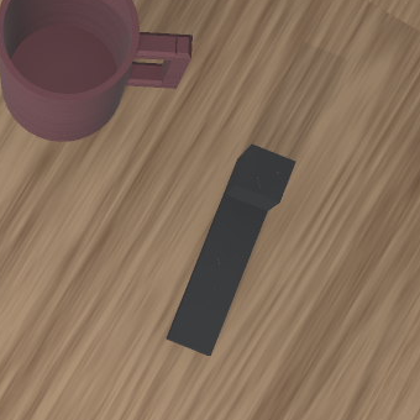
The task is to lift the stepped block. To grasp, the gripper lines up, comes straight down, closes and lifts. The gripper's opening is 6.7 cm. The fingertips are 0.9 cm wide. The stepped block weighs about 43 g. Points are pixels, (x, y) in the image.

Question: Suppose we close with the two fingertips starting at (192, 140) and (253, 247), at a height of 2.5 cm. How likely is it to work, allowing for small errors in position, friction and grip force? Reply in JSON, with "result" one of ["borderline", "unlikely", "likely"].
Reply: {"result": "unlikely"}
